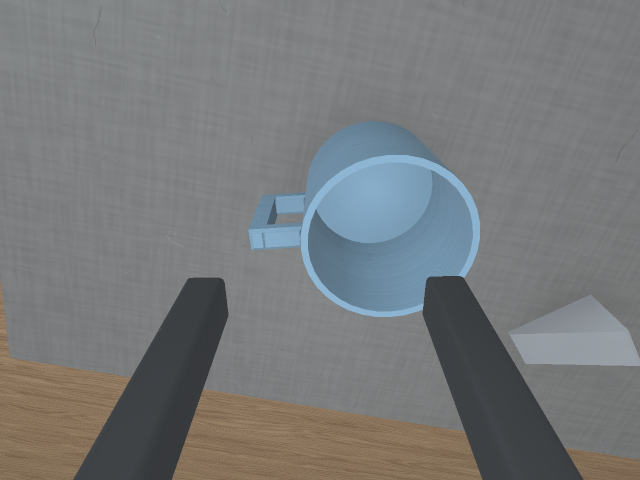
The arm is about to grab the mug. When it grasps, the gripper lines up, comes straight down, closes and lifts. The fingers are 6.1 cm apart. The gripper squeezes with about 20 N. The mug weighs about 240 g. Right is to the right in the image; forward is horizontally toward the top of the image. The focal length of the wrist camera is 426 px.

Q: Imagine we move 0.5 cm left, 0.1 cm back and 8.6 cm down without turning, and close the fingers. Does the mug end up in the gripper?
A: Yes

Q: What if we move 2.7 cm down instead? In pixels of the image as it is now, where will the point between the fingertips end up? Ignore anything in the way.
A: [324, 257]

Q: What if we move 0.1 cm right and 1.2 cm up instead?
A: [328, 319]
